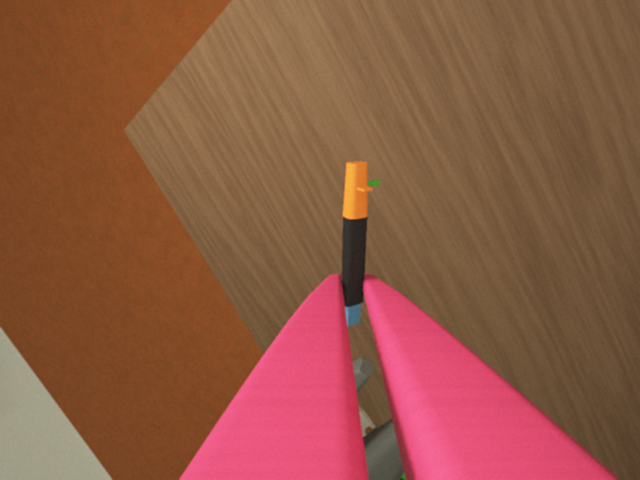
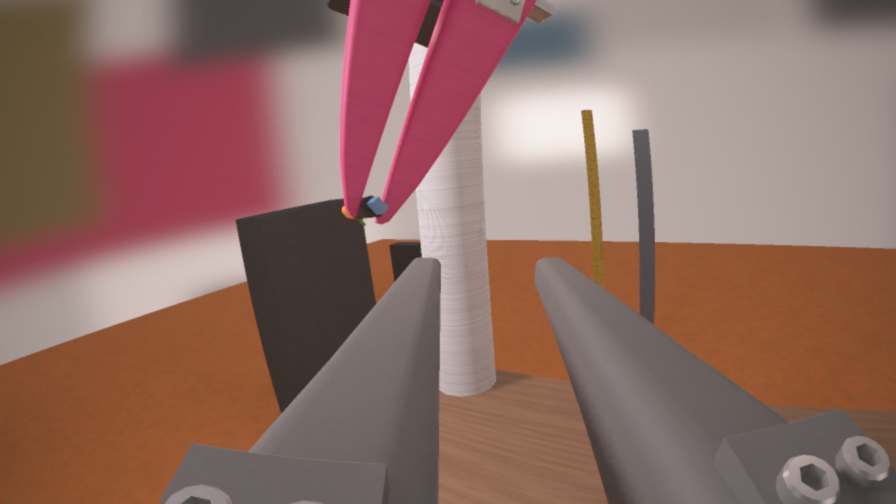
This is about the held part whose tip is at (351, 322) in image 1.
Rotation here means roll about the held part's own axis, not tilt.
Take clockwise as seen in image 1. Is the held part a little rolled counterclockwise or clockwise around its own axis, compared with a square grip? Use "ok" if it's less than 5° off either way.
Counterclockwise
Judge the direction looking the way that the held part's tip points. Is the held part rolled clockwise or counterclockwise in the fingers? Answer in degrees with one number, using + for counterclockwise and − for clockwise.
30
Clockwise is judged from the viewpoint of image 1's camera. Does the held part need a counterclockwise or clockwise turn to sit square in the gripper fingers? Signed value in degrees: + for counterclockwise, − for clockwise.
-30
